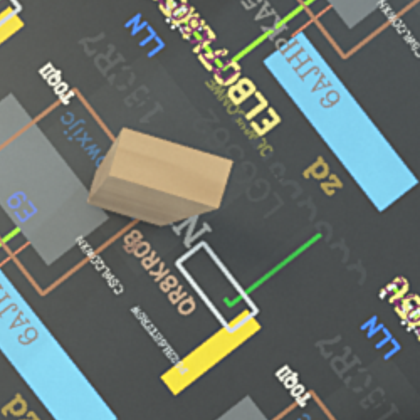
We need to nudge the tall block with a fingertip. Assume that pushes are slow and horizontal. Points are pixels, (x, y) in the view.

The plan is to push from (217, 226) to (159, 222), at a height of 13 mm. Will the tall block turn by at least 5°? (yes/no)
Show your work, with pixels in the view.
In the view, it goes mostly left.
The center of mass is at (145, 186). Projected to the push's height, it's at (132, 195).
The push's line passes below the center of mass.
Pushing left, below the center of mass, turns it clockwise.
Answer: yes
